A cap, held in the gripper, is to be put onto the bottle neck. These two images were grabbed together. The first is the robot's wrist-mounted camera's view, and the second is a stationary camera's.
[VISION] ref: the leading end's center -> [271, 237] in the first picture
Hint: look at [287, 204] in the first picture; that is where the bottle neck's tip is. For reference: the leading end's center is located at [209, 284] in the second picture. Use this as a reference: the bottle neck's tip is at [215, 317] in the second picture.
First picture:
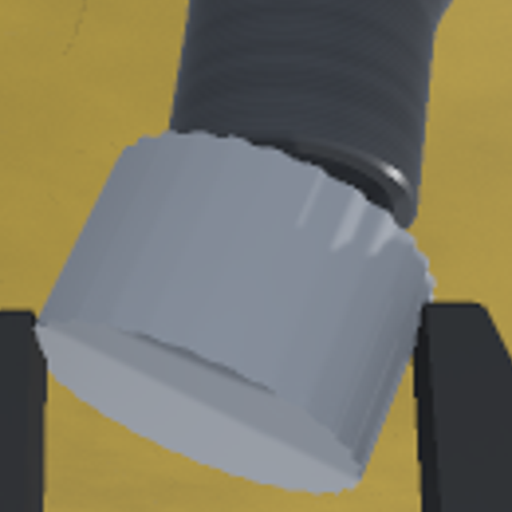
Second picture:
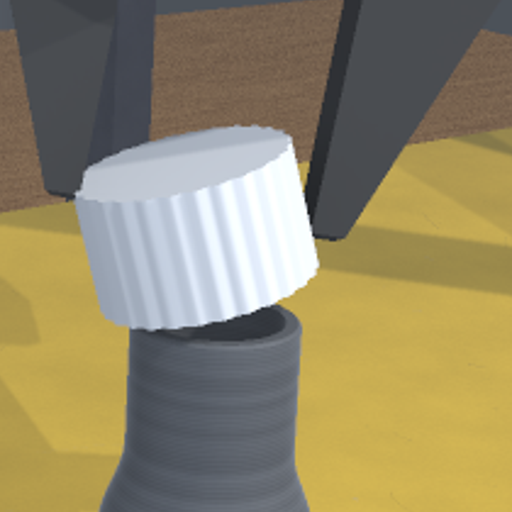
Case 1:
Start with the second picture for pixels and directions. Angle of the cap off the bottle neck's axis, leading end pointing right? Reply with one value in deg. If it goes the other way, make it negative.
15
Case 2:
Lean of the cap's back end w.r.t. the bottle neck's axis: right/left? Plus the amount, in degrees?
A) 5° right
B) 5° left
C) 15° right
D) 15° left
D
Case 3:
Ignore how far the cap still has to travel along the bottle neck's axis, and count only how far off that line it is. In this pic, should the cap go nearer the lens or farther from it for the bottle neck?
Nearer
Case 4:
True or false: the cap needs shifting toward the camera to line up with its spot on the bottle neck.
True
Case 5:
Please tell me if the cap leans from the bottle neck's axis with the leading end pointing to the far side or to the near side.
Far side
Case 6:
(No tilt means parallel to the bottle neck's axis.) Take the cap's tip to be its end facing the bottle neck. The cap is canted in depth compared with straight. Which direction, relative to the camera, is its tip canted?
Away from the camera
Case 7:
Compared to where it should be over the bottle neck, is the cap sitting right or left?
left
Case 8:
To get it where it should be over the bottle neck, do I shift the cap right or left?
right
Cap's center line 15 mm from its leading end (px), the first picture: [198, 402]
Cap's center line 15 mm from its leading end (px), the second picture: [182, 169]
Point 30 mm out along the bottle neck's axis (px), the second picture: [228, 78]
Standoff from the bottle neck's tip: 4 mm
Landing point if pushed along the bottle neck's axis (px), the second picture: [207, 314]
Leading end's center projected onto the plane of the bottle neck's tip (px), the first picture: [277, 195]
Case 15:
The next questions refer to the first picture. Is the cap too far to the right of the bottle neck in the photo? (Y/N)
N
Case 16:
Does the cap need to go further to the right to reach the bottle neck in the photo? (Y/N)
Y
